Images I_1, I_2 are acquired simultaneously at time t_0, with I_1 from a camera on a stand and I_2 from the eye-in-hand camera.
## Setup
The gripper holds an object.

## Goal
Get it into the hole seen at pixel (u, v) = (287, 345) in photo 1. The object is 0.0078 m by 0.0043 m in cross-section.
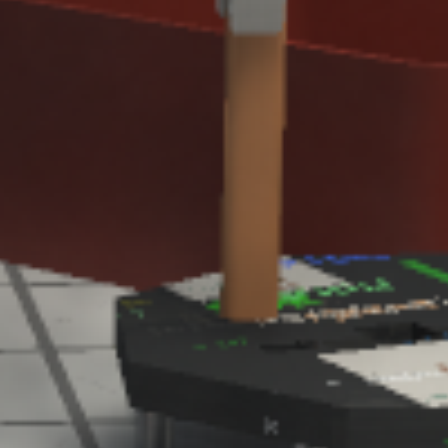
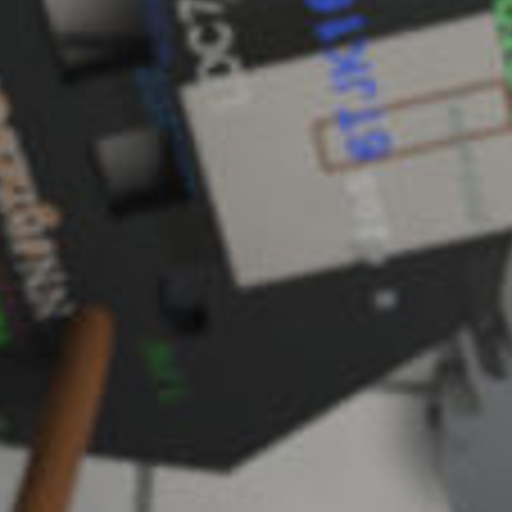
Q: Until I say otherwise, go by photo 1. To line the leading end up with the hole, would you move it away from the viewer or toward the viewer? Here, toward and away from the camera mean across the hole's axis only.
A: toward
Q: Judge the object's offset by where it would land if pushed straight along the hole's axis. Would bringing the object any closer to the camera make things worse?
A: No
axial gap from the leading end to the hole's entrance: 1.6 mm
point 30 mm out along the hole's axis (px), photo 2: (176, 482)
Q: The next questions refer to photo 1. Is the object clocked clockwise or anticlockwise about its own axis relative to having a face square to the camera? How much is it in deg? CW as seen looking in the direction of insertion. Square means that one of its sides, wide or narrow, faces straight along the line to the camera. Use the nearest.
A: Can't tell exactly from this view: probably between 10° clockwise and 26° anticlockwise. A closer look or another angle would help.
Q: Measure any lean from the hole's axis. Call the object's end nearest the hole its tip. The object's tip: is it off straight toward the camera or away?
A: Toward, by 5°.
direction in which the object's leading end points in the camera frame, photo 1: [-0.03, 0.98, 0.18]
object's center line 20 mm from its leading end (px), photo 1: (252, 165)
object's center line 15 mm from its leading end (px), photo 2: (68, 414)
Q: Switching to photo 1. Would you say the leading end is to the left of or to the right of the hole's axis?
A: left
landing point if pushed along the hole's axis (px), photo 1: (249, 329)
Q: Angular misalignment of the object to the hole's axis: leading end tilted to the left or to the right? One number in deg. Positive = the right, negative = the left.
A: -1
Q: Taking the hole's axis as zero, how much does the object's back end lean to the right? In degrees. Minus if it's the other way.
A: 1
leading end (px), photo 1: (249, 317)
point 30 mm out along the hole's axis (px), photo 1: (289, 117)
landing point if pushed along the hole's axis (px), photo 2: (91, 329)
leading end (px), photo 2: (90, 337)
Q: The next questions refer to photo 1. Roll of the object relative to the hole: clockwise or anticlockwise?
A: clockwise
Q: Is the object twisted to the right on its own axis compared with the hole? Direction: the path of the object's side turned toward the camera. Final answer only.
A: no
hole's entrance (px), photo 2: (181, 306)
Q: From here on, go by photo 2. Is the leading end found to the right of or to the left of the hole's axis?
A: left
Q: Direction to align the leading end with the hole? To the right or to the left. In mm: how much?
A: right, 9.5 mm
